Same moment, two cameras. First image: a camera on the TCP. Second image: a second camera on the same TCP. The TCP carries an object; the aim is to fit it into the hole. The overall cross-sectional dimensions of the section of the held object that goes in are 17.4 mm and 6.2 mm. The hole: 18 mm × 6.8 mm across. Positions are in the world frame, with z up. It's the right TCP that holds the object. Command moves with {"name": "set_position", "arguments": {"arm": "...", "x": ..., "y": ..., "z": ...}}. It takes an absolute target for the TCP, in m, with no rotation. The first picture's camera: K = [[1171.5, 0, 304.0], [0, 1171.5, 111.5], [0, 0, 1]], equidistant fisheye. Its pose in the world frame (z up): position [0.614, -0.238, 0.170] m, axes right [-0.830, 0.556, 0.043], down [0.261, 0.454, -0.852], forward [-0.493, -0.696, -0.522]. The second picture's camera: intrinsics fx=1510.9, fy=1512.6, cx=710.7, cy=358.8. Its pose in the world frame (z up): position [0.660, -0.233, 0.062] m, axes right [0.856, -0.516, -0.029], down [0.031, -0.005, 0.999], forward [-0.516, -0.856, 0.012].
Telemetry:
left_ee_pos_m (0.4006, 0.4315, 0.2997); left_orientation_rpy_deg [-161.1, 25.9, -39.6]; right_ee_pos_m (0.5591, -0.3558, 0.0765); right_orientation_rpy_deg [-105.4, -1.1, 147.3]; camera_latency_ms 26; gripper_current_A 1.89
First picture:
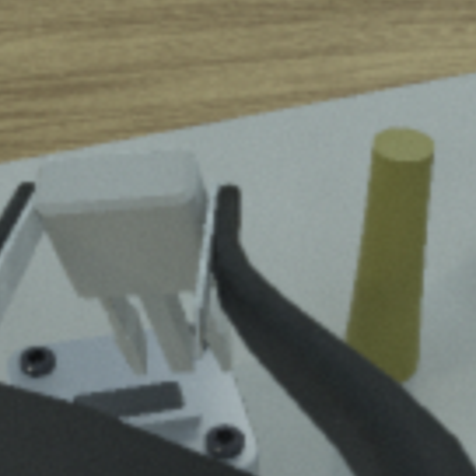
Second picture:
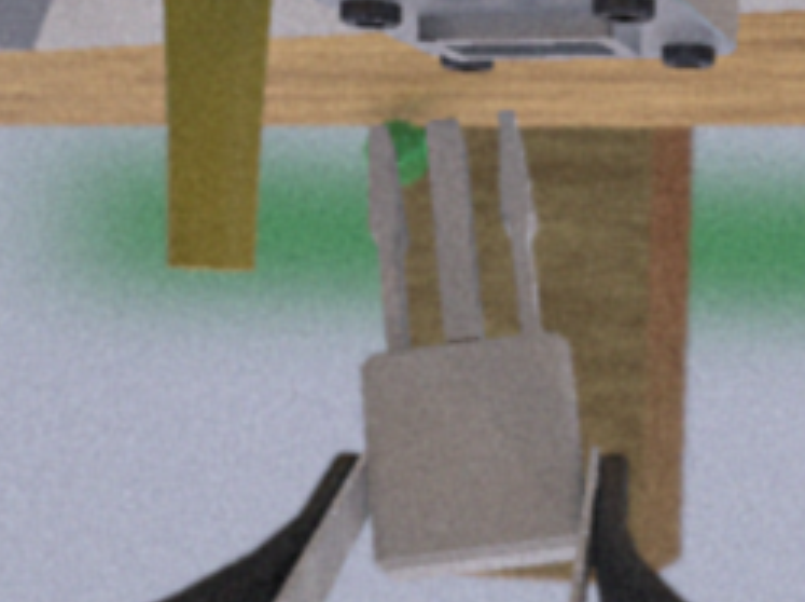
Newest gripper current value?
1.89 A
